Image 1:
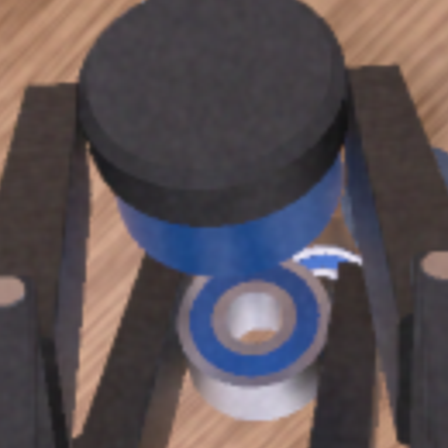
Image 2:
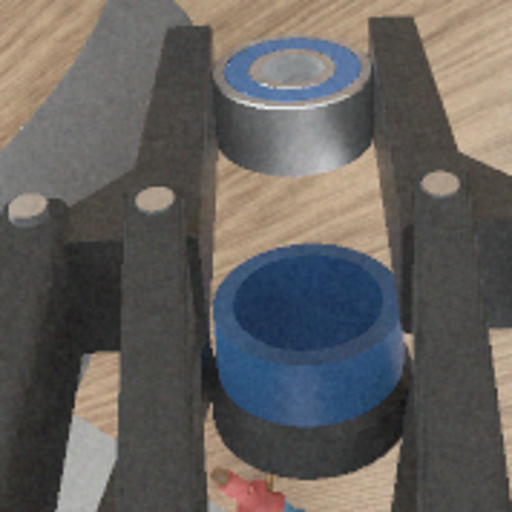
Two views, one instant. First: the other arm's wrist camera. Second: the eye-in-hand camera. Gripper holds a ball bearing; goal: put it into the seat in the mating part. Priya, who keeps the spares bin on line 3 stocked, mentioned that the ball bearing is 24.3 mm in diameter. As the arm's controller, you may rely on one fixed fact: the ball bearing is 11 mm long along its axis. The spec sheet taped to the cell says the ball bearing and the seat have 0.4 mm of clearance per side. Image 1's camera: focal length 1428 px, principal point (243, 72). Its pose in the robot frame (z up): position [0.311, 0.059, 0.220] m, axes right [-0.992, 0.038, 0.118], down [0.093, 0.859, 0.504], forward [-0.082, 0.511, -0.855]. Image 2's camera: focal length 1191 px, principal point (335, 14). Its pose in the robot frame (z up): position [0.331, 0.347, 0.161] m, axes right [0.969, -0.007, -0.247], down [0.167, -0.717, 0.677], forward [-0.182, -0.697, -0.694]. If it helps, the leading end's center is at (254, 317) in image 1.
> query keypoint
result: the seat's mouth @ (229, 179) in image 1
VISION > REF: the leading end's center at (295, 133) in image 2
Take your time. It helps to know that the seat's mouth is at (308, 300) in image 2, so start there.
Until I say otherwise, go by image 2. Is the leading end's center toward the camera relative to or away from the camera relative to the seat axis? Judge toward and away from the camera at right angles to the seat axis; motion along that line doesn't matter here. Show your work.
Image 2: leading end at (295, 133), seat at (308, 300)
Image 1: leading end at (254, 317), seat at (229, 179)
Let g be the gap along the axis, d the offset away from image 2's camera, and s the offset to the right in image 2
s ≈ -0.7 mm
In image 2 it looks 25.0 mm out along the axis: 0.78 g + 0.62 d = 25.0
In image 1 it looks 21.9 mm out along the axis: 0.59 g - 0.76 d - 0.25 s = 21.9
Solving: g = 33.9 mm, d = -2.3 mm
=> toward
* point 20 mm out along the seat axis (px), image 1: (243, 257)
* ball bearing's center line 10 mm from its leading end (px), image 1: (260, 349)
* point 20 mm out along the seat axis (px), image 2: (303, 199)
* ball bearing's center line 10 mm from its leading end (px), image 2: (292, 76)
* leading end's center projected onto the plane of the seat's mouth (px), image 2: (304, 309)
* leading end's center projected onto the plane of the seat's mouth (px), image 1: (231, 193)
